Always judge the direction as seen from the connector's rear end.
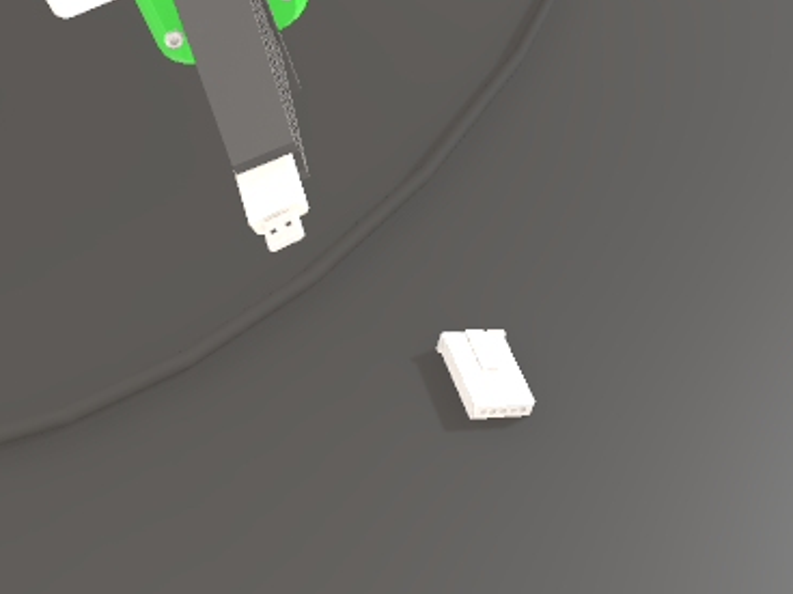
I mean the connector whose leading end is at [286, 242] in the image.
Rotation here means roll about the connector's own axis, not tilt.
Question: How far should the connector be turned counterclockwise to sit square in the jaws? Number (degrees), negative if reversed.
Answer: +8

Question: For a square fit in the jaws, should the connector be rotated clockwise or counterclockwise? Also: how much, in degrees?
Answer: counterclockwise, 8°
